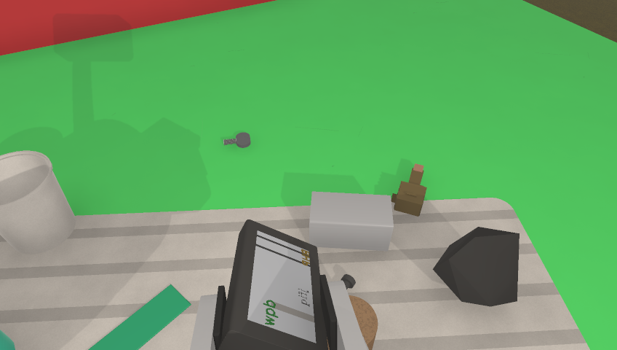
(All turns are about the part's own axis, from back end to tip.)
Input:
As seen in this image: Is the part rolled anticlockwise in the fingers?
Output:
No
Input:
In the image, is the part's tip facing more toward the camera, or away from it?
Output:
Away
